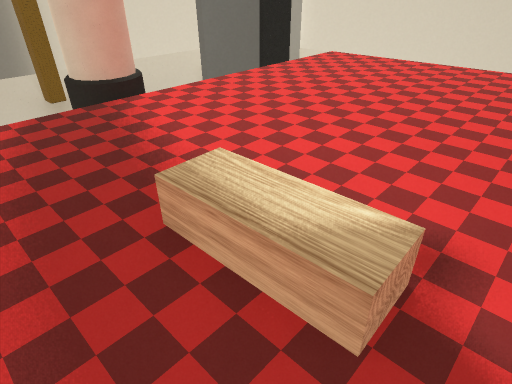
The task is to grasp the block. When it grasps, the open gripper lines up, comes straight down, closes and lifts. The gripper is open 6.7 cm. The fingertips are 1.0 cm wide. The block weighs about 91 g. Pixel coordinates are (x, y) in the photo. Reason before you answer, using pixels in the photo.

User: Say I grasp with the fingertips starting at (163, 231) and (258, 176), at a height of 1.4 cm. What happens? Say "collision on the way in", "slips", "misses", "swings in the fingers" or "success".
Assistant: Way in: clear.
The fingers overlap it by 1.6 cm from their tips.
Width at the pads: 4.3 cm
Once gripped, the pads press on it head-on.
Weight: about 91 g
Center of mass: (271, 225), 3.6 cm horizontally from the middle of where it's gripped
The pads can hold that.
Answer: success
